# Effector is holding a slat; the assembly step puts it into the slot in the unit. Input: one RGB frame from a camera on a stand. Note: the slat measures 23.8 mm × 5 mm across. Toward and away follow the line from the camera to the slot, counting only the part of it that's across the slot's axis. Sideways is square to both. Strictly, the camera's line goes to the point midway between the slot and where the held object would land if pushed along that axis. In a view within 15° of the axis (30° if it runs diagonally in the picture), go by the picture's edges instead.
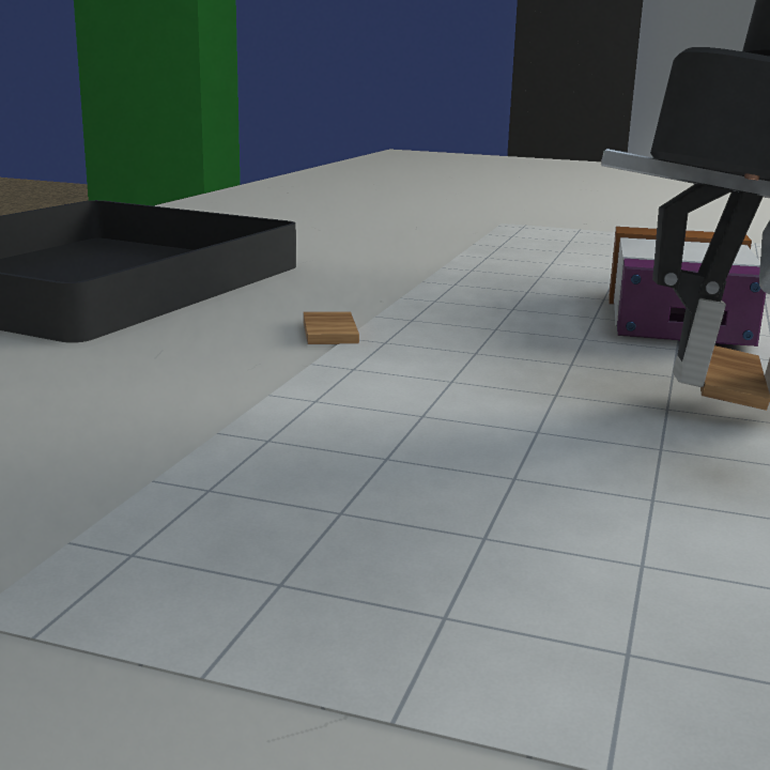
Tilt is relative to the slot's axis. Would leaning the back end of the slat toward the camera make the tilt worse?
No

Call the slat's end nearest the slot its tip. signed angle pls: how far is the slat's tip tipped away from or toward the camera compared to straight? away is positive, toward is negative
-5°

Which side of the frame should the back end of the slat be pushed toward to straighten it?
Right

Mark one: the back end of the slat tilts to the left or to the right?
left

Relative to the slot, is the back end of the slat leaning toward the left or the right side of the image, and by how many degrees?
Toward the left side, 4 degrees

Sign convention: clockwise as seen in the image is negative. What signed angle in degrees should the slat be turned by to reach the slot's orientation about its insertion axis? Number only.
8

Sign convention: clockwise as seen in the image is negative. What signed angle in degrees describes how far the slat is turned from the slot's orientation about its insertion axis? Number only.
-8

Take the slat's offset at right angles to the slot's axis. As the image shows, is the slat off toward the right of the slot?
Yes

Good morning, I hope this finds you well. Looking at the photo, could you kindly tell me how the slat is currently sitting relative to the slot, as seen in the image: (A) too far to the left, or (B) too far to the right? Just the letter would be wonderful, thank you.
B

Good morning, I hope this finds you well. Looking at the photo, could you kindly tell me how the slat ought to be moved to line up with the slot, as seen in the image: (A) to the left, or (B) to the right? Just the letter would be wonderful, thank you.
A
